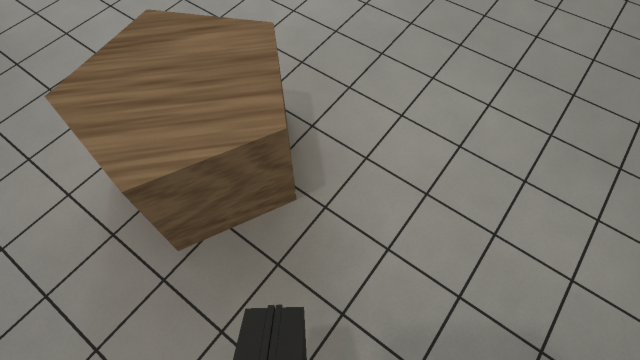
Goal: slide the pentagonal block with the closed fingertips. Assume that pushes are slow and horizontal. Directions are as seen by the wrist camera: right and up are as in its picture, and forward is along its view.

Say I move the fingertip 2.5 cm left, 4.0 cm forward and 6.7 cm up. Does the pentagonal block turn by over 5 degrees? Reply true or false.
true

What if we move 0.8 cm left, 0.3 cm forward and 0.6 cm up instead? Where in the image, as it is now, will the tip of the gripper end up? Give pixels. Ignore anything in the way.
(245, 307)

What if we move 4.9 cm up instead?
(278, 116)

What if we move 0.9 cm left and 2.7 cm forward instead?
(256, 301)

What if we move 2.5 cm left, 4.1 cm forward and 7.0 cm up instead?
(213, 71)

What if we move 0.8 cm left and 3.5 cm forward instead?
(263, 292)

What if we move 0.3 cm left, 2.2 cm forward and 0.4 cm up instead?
(276, 293)

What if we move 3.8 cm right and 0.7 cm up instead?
(455, 306)
